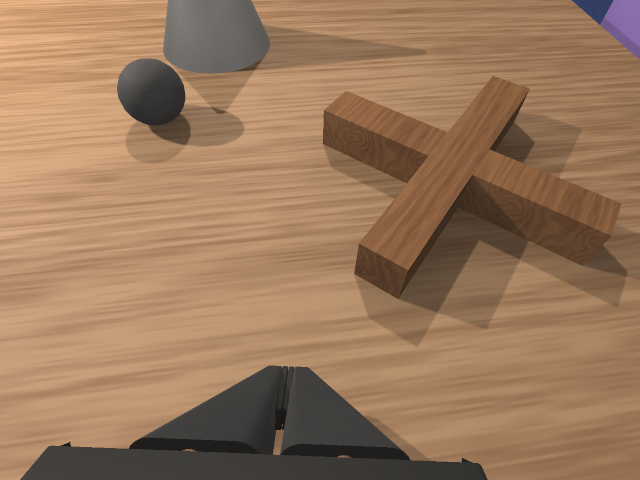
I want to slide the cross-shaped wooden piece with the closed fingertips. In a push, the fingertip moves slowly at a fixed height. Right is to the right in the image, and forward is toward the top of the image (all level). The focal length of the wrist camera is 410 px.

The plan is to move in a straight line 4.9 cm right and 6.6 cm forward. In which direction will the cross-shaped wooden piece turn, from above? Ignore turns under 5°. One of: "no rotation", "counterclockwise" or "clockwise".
no rotation

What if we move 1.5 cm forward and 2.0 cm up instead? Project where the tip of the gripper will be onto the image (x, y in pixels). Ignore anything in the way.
(288, 314)

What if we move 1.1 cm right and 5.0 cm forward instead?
(317, 262)

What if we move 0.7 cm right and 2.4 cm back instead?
(305, 448)

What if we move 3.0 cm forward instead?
(291, 302)

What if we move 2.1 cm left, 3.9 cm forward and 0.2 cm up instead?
(243, 281)
